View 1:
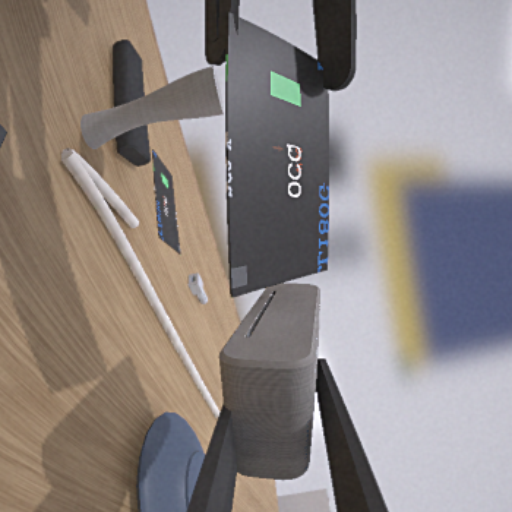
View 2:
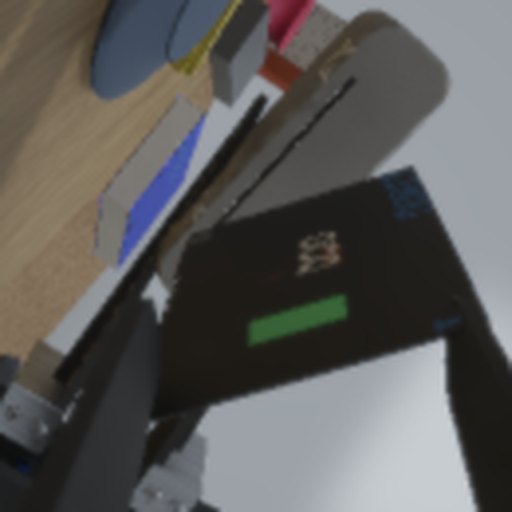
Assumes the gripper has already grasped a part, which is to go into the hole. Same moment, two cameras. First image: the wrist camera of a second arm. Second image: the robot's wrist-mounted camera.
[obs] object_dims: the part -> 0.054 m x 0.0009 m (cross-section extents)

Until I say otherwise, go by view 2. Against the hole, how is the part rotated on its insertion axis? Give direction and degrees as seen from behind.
Clockwise 30°

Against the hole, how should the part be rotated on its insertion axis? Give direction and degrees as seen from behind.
Anticlockwise 30°

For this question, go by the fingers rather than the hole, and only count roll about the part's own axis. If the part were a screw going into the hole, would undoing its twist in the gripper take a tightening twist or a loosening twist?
It would take a tightening twist of 18 degrees.

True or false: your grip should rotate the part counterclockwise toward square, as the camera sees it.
False

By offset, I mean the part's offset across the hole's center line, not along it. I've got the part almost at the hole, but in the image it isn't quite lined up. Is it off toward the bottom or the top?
bottom

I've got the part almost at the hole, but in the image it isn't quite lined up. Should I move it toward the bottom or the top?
top

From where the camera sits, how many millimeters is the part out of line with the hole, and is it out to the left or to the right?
5.8 mm, to the right

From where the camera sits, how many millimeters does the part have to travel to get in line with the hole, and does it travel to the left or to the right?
5.8 mm, to the left
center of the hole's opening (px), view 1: [263, 309]
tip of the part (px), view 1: [287, 281]
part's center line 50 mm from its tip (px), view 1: [287, 134]
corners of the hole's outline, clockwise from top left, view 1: [273, 291], [276, 291], [250, 336], [245, 335]
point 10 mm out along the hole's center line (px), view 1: [263, 281]
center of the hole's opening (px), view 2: [275, 162]
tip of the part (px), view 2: [300, 201]
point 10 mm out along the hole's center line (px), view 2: [274, 173]
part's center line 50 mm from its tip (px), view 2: [302, 282]
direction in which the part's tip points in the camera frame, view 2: [0.02, -0.36, 0.93]
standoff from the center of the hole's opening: 10.5 mm
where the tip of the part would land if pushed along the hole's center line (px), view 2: [299, 188]
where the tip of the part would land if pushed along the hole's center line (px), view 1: [287, 310]
